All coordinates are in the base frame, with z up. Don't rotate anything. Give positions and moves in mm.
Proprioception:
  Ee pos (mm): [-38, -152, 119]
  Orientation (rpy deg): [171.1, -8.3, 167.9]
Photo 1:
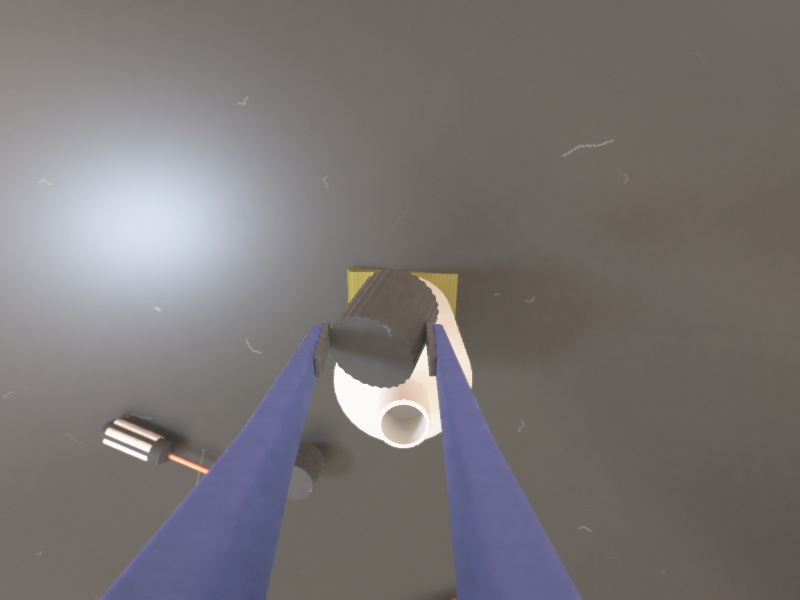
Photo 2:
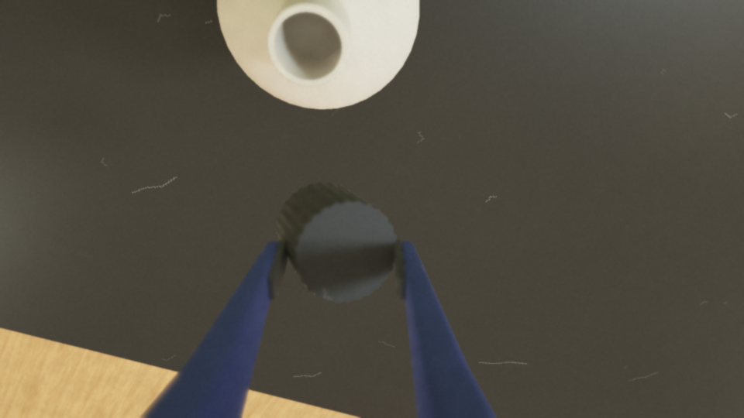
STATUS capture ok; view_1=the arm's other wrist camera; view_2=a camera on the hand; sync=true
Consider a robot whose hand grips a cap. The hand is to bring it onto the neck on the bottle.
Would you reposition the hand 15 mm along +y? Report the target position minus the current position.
[0, 15, 0]
